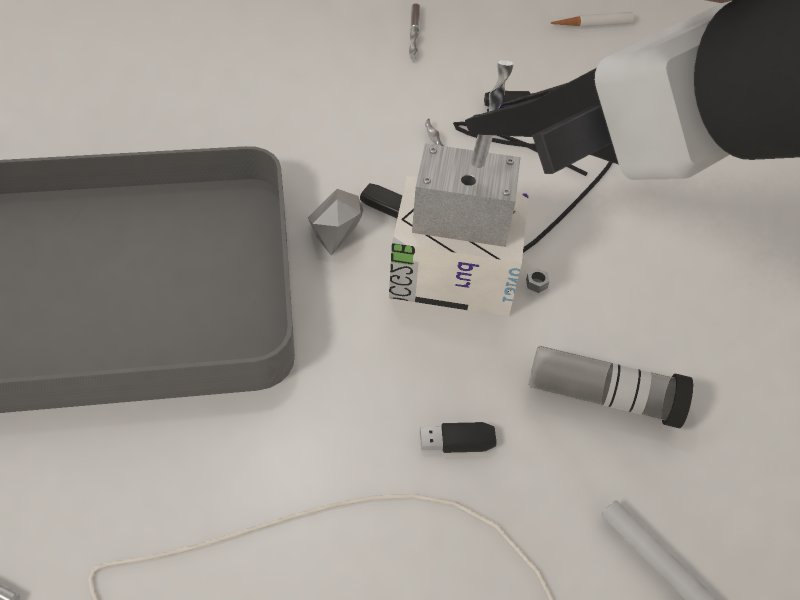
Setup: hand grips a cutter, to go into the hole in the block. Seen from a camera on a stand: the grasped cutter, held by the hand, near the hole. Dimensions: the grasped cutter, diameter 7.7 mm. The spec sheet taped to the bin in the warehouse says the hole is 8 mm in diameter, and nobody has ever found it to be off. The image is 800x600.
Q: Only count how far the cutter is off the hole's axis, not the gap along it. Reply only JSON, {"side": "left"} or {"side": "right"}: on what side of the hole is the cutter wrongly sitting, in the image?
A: {"side": "right"}

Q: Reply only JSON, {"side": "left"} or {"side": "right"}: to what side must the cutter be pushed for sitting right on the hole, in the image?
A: {"side": "left"}

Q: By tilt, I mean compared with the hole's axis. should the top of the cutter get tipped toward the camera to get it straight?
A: no

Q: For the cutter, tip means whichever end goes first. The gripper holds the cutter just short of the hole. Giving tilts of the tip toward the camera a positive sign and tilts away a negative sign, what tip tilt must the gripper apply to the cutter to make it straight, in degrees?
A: +2.3°

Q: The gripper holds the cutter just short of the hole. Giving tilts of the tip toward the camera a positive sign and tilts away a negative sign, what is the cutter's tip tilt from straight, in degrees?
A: -2.3°

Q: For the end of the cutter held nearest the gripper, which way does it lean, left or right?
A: right

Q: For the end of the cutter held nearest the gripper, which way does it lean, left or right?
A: right
